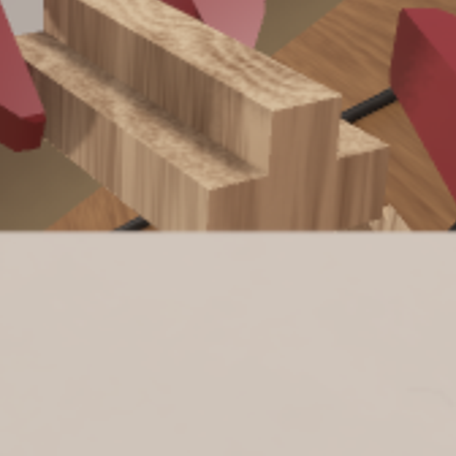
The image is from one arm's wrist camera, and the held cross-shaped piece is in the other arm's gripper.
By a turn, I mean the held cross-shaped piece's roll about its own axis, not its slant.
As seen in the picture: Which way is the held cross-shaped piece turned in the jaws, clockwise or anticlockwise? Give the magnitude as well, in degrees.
Clockwise, 5°
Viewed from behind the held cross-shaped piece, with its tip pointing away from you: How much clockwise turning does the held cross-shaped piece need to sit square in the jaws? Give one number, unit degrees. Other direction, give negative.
5
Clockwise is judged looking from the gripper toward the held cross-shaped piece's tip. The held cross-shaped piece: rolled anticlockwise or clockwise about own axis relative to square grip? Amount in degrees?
Anticlockwise, 5°
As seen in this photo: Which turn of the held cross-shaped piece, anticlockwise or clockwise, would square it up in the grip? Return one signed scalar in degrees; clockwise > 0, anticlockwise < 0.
-5
